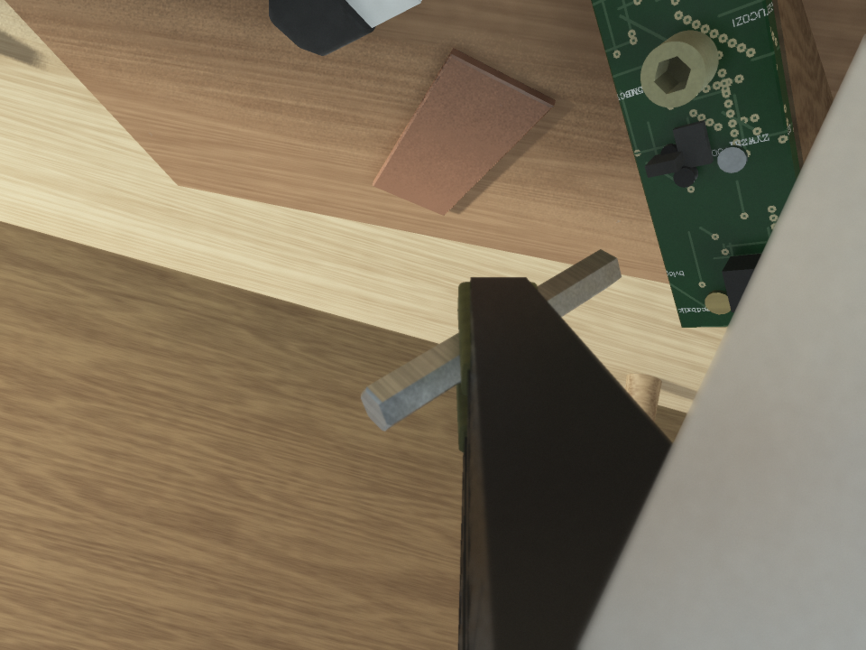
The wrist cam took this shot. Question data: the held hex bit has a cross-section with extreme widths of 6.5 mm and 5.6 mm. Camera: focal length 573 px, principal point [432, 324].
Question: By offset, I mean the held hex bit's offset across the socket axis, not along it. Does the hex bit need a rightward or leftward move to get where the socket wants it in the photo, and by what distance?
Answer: Leftward, 8.1 mm
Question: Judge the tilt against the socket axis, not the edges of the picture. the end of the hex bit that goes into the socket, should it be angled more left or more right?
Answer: left
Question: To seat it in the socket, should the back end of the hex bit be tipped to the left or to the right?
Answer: right
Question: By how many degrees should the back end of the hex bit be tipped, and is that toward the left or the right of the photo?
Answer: 14°, toward the right.
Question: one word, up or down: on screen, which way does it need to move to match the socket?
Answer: up
